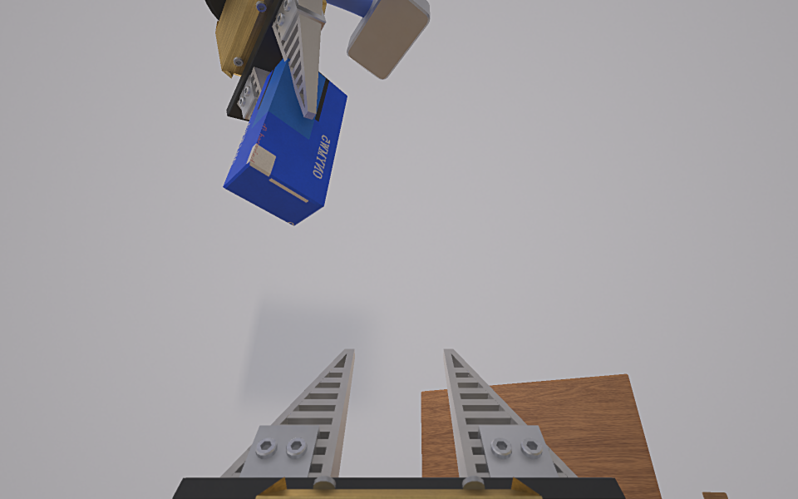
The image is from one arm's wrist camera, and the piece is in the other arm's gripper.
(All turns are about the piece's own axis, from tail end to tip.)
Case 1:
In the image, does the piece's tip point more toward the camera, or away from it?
toward
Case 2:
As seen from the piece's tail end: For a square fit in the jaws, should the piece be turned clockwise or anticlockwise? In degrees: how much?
10° clockwise
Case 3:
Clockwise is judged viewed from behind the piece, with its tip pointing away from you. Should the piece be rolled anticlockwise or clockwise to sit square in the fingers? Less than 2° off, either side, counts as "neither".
clockwise
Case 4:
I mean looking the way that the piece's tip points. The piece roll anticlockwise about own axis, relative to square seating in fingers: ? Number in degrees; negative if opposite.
10
